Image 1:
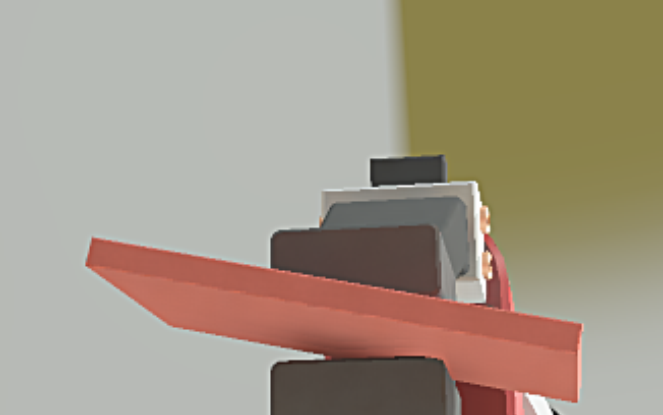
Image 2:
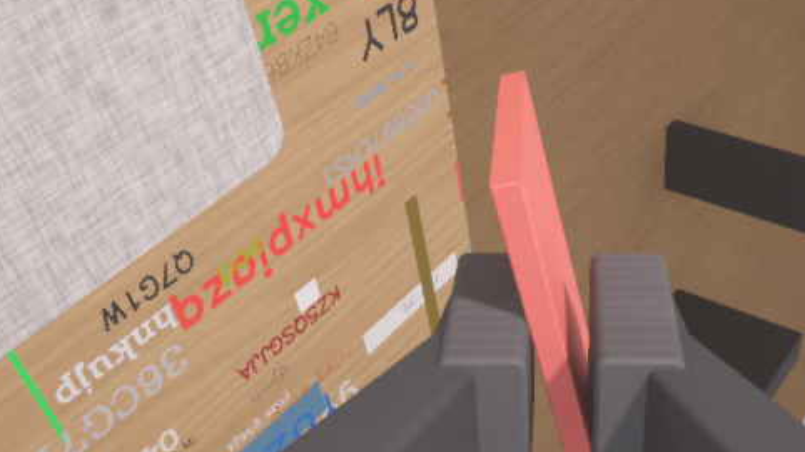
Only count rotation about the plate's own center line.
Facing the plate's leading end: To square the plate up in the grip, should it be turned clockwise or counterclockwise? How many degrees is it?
counterclockwise, 13 deg

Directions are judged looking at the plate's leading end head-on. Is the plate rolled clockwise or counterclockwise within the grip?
clockwise

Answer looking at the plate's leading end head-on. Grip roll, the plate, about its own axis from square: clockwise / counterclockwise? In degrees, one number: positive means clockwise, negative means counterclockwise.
13

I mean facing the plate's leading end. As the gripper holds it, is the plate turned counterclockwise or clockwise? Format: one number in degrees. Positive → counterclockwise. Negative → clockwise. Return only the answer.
-13
